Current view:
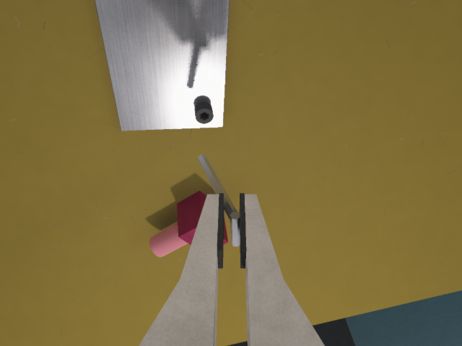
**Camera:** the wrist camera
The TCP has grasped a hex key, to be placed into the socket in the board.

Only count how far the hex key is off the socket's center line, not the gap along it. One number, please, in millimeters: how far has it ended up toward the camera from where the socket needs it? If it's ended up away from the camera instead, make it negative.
-6.1 mm
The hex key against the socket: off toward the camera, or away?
away
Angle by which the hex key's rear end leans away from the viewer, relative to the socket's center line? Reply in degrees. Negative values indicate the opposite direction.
-4
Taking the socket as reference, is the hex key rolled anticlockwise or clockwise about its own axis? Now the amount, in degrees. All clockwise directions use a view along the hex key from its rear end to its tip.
Hard to tell from this view: probably between 6 degrees clockwise and 28 degrees anticlockwise. A closer look or another angle would help.
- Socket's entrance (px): (204, 116)
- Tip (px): (201, 157)
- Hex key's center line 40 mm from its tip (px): (234, 217)
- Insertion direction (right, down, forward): [-0.14, -0.71, 0.69]
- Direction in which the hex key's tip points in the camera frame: [-0.38, -0.61, 0.70]
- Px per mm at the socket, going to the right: 2.1
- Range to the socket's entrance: 17.6 cm
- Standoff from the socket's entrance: 22.4 mm
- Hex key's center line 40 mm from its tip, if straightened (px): (210, 228)
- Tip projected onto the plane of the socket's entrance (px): (197, 127)
